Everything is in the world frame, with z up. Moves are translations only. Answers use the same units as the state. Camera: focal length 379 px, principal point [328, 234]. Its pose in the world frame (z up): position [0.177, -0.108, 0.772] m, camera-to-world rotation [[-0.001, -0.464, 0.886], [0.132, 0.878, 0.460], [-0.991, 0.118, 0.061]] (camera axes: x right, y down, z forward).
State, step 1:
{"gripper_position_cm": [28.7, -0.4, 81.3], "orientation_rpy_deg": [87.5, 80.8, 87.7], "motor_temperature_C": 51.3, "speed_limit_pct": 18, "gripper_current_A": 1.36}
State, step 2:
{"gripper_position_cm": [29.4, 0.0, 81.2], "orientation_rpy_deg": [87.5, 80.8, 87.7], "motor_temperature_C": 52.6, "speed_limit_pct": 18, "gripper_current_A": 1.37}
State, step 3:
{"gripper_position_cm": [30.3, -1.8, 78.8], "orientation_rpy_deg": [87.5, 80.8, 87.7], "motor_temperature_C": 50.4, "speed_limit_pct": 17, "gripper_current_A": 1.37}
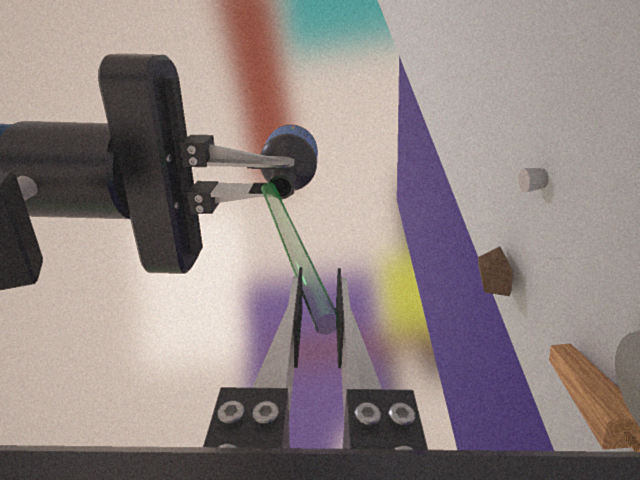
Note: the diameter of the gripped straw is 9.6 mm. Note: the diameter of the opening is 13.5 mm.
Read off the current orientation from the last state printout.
[87.5, 80.8, 87.7]

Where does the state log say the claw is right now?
[30.3, -1.8, 78.8]

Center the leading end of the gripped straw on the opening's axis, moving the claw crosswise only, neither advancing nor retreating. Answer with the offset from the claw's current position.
[0.0, 0.1, -0.8]
